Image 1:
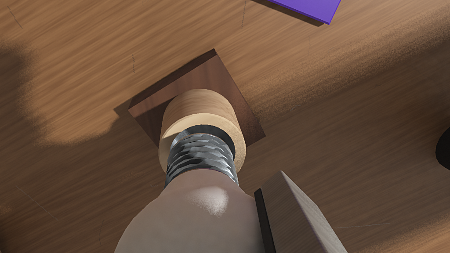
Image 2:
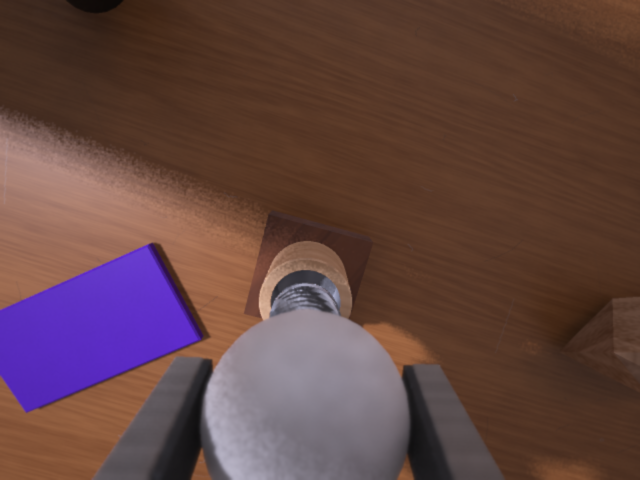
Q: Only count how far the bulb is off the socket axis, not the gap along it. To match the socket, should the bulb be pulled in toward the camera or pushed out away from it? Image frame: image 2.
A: Pulled in

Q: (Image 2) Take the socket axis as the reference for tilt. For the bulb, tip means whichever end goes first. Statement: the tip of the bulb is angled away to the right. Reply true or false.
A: false
